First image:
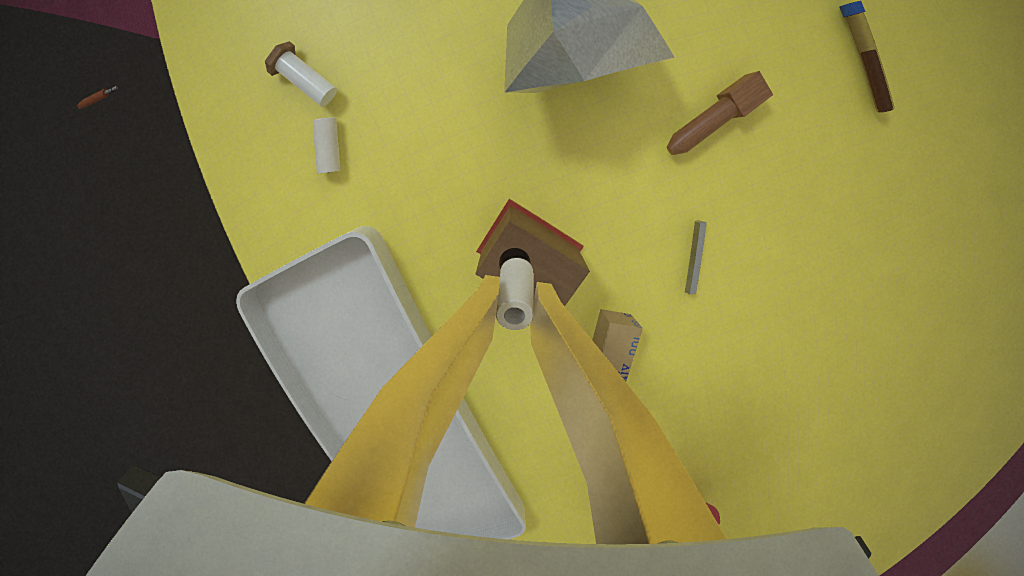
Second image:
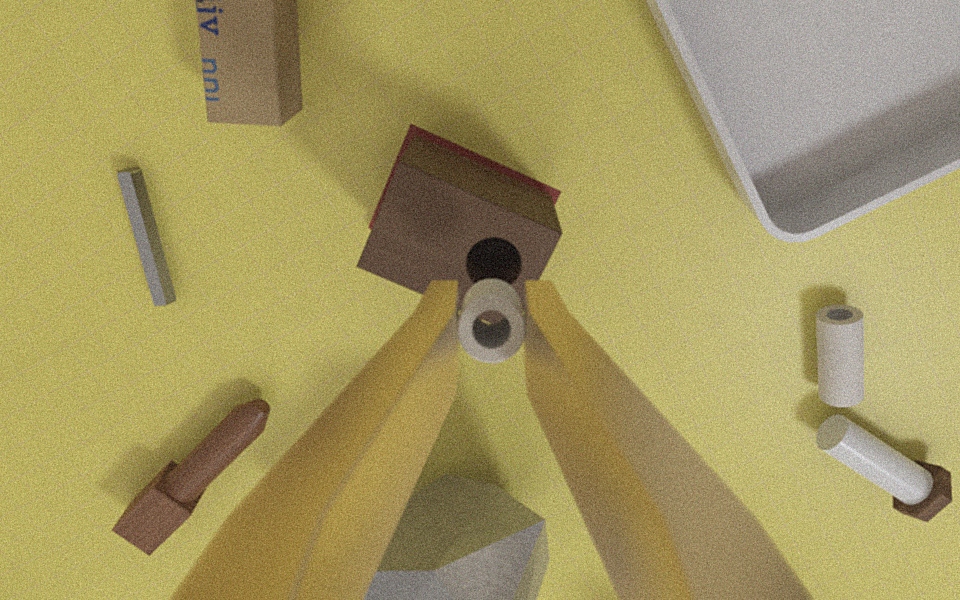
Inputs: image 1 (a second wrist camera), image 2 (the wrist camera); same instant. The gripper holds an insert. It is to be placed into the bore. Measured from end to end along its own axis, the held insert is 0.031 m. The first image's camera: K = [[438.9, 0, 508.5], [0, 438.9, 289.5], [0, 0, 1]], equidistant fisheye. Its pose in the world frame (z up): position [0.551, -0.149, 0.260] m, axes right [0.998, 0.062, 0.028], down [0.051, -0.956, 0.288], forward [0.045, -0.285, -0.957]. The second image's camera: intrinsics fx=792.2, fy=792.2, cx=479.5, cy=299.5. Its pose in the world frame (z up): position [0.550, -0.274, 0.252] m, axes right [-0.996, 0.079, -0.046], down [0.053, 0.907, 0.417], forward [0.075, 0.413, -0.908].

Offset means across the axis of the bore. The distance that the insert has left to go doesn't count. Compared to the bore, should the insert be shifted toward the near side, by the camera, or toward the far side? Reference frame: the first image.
Toward the far side, 3.1 mm.
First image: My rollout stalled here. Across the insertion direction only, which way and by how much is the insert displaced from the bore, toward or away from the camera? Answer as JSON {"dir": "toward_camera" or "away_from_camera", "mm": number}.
{"dir": "toward_camera", "mm": 3.1}
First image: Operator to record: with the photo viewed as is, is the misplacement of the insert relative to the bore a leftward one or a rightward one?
Rightward
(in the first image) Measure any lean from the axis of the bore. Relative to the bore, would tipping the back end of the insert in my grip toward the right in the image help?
Yes
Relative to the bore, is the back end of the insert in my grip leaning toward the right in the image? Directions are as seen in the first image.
No
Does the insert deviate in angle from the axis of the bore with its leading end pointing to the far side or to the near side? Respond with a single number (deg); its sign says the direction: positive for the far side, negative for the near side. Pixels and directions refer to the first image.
-12.9
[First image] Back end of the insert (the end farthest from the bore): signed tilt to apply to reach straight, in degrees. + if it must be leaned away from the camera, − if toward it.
-12.9°
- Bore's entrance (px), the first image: (514, 262)
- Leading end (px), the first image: (516, 272)
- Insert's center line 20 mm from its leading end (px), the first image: (515, 299)
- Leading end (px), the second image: (491, 307)
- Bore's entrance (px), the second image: (493, 264)
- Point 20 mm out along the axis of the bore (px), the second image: (493, 289)
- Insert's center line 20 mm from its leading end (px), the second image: (491, 321)
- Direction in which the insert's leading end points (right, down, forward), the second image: [0.02, -0.13, 0.99]
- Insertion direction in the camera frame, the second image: [0.01, -0.35, 0.94]
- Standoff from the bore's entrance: 23.6 mm
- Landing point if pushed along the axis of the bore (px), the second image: (491, 275)
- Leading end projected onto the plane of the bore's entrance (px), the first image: (516, 256)
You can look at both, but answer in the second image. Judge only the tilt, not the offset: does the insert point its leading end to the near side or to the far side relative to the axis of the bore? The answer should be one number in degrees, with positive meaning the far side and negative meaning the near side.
+13.0
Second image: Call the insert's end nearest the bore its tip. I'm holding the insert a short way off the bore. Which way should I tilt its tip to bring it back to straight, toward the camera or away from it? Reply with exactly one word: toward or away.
toward
